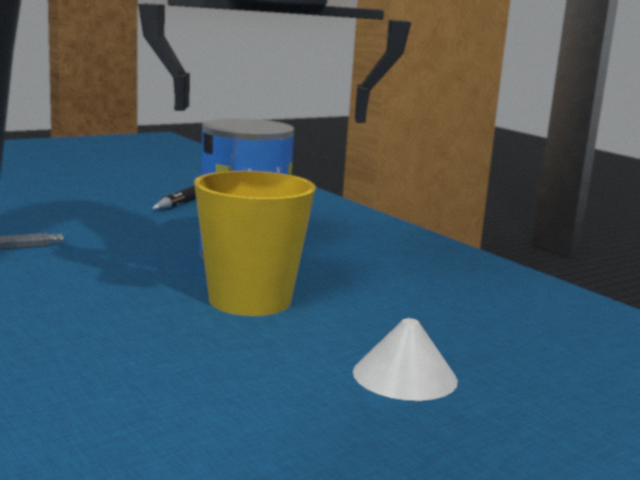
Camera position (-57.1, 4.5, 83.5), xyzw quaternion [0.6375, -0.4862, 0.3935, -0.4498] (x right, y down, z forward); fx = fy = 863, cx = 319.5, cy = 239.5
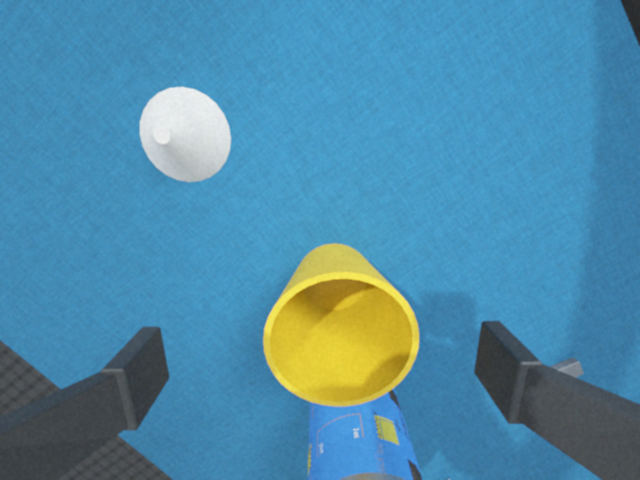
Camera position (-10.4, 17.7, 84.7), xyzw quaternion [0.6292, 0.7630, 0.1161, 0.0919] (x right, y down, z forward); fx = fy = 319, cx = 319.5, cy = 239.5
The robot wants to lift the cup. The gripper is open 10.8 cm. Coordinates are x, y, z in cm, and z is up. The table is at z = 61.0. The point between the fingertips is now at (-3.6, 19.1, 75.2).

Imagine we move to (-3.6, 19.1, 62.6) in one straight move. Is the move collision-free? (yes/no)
no

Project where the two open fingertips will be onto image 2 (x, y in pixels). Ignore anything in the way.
(245, 242) and (394, 240)

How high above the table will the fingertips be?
1.6 cm
